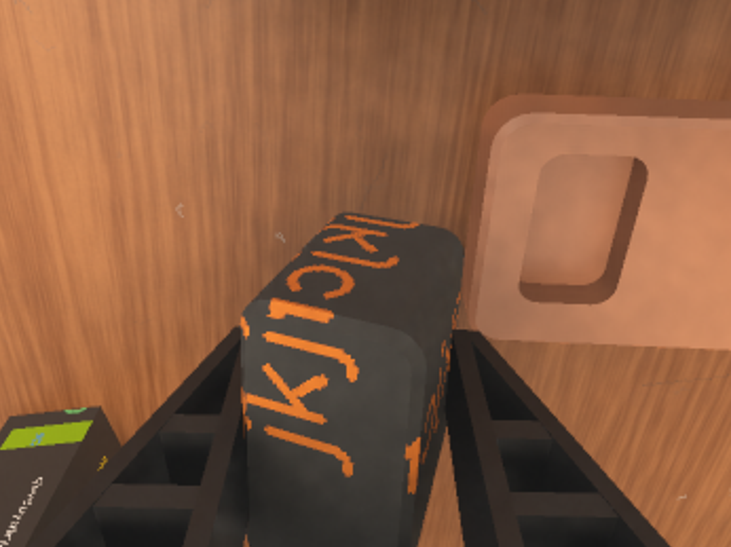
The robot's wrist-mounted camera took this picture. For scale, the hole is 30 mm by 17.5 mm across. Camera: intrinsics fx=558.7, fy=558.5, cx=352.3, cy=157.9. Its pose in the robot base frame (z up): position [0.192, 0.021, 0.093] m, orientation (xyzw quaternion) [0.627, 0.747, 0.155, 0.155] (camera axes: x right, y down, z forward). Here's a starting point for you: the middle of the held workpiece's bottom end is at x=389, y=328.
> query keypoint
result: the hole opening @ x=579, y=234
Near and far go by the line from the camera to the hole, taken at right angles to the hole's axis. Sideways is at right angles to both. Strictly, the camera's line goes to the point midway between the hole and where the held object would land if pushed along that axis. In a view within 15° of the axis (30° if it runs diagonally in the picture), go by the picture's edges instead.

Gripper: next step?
Swing the held workpiece's rear end 13 degrees right and 14 degrees farther from the camera, pivoting on its leading end. Move the held workpiece 28.2 mm right and 20.2 mm farther from the camera. Then push it straight in.
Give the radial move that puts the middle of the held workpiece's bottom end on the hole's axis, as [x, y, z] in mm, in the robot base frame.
[2.7, 34.6, 0.0]
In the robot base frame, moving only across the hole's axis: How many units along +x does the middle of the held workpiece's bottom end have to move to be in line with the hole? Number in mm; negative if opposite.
2.7
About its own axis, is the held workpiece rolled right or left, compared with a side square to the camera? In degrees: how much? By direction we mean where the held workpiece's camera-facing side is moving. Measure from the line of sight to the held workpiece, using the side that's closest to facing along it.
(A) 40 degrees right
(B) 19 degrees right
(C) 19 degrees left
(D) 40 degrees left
C
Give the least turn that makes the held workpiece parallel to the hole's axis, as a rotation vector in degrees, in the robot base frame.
[-18, 5, 0]
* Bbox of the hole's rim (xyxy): [519, 154, 646, 304]
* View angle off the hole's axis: 38 degrees
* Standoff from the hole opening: 33.6 mm
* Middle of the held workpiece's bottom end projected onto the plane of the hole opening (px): x=384, y=187
